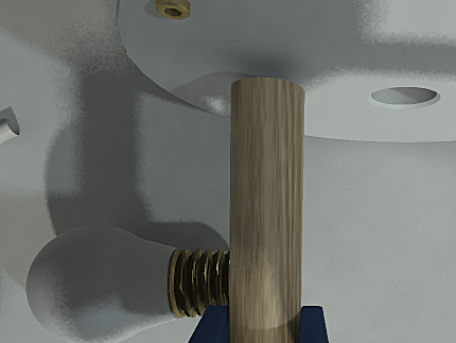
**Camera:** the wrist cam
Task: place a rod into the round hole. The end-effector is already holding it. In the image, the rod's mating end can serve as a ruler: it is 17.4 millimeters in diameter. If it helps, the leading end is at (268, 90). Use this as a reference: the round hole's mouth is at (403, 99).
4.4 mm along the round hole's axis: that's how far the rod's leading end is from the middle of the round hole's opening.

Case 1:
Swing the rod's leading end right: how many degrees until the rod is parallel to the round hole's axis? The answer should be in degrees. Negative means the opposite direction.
0.0
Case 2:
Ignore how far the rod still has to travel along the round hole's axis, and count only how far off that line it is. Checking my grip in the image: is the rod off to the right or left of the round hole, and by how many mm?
Left, 35.1 mm
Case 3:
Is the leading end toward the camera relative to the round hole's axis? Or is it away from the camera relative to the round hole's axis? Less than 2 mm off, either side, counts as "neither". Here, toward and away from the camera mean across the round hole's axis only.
Toward
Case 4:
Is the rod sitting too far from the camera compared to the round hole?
No
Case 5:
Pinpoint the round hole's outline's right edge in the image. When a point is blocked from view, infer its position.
(435, 99)
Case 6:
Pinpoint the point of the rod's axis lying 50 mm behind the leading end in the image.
(265, 297)
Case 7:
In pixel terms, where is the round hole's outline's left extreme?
(370, 98)
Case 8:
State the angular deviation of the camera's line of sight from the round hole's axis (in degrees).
73.2°
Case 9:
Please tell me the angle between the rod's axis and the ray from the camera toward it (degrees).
72.6°
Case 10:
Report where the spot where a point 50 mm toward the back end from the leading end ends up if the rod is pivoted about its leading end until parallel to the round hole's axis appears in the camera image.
(265, 297)
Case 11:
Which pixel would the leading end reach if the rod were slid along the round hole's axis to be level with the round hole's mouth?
(268, 71)
